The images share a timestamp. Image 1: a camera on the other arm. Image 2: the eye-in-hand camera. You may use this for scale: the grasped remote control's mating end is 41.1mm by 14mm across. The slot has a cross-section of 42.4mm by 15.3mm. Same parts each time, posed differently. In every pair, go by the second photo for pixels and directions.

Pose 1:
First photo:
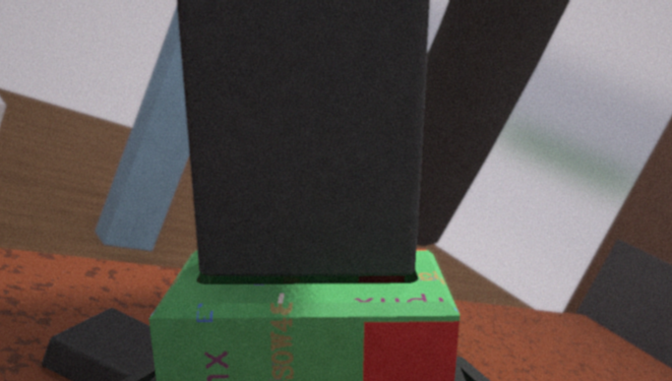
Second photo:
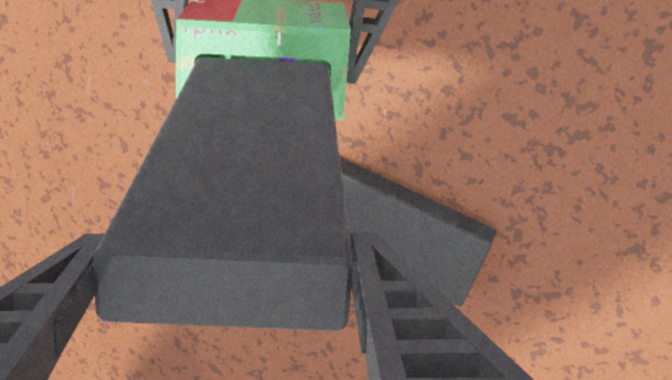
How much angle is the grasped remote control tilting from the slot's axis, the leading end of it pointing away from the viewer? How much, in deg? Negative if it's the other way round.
-0.1
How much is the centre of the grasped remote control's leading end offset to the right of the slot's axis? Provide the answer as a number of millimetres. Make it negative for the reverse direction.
0.0
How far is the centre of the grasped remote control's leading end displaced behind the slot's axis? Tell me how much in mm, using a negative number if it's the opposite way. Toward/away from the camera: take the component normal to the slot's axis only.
0.0
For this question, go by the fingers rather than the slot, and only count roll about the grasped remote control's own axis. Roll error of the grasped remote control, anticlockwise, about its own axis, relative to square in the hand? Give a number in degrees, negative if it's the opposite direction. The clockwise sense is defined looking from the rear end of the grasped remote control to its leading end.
-3.0

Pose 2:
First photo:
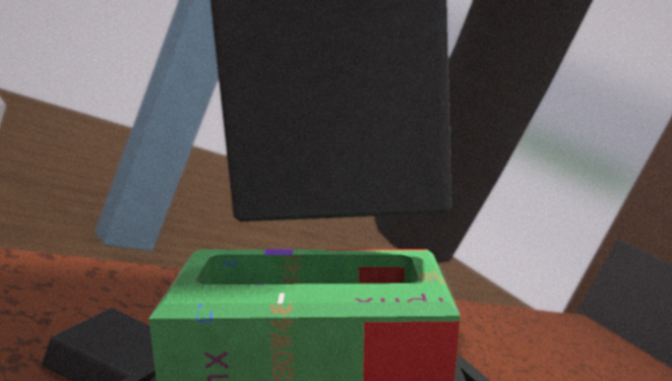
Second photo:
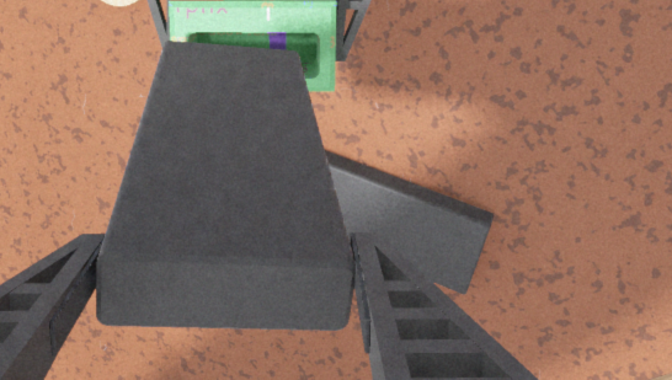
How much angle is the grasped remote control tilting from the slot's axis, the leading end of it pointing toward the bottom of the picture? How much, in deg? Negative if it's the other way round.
-7.2
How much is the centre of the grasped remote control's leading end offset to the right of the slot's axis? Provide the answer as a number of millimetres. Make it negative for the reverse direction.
-6.8
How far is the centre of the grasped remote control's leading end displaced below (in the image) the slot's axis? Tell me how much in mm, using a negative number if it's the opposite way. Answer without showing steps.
1.0
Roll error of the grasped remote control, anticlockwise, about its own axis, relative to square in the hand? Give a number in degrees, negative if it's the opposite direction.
-6.2

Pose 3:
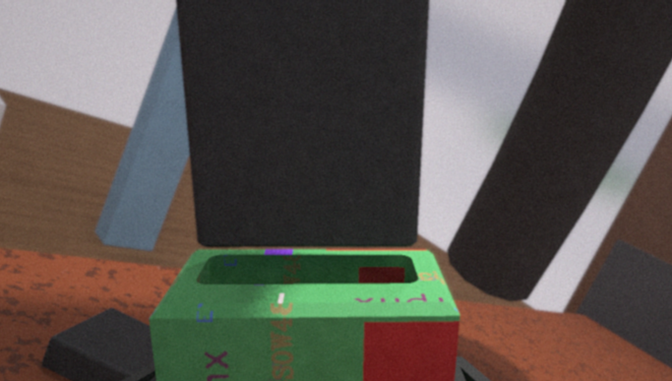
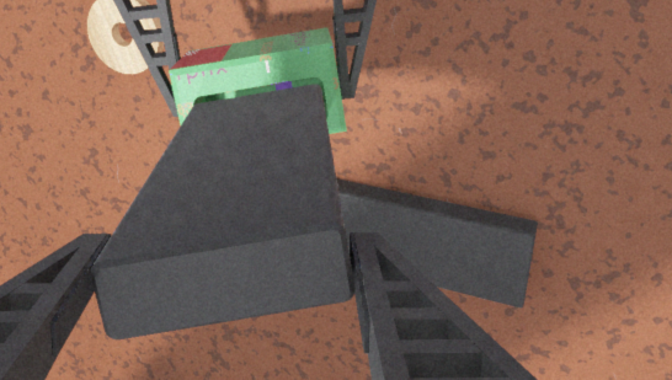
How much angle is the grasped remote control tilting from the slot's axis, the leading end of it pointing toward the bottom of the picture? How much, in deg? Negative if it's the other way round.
0.0
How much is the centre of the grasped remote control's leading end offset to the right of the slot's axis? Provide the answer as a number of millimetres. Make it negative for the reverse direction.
-0.1
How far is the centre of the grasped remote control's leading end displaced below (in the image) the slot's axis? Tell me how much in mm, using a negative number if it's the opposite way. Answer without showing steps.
0.0
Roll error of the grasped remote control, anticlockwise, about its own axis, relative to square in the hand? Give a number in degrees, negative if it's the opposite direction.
9.9

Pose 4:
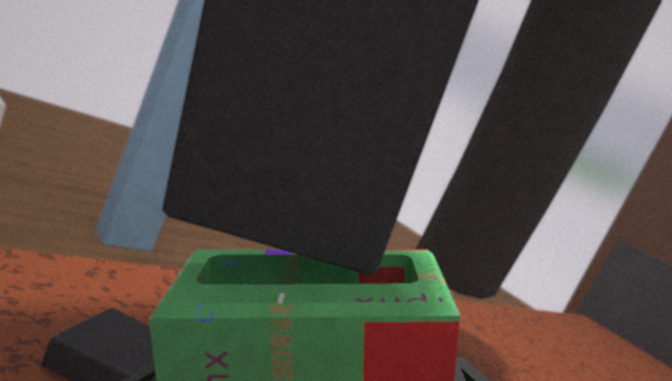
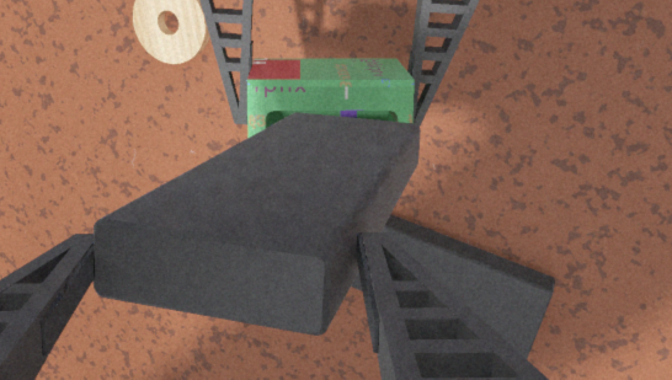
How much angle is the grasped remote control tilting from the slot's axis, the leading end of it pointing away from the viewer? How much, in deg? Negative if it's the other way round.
8.1
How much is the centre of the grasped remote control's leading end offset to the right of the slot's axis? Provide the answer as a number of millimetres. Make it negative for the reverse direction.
6.5
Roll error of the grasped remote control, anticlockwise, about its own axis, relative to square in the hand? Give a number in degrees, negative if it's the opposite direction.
-2.4

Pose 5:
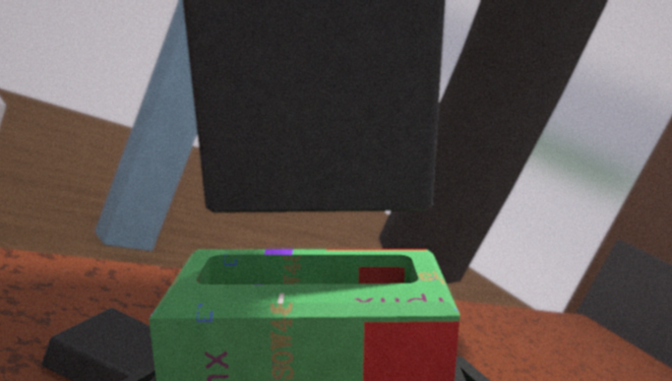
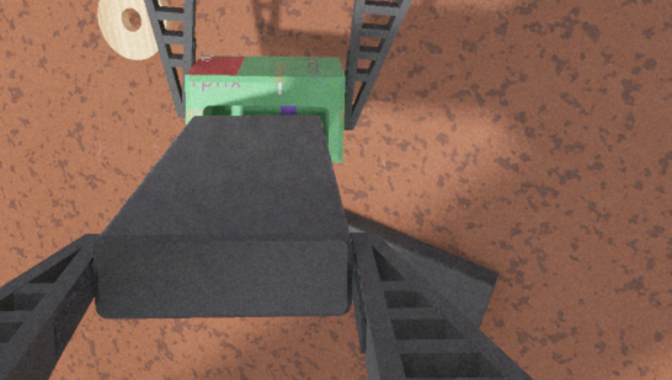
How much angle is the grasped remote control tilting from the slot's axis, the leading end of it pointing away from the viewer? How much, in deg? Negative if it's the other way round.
4.4
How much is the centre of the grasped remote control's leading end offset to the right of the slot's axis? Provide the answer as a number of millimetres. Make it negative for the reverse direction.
-2.5
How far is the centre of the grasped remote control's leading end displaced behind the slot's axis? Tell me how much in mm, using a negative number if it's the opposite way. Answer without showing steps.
-0.7
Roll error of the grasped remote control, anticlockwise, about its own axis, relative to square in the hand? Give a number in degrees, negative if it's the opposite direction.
0.0
